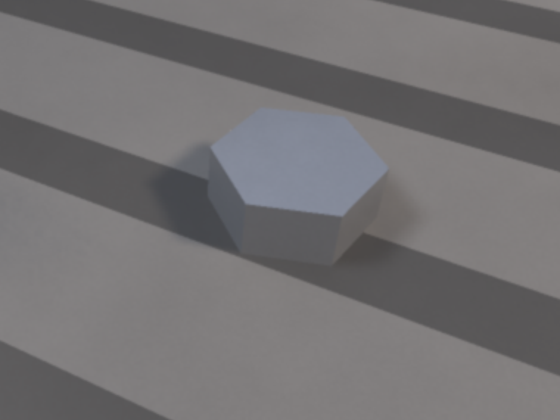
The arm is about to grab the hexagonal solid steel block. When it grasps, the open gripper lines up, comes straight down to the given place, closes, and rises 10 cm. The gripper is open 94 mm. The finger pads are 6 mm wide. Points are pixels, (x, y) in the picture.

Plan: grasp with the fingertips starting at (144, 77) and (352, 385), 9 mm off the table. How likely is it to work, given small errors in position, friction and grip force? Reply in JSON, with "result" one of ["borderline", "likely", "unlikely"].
{"result": "borderline"}
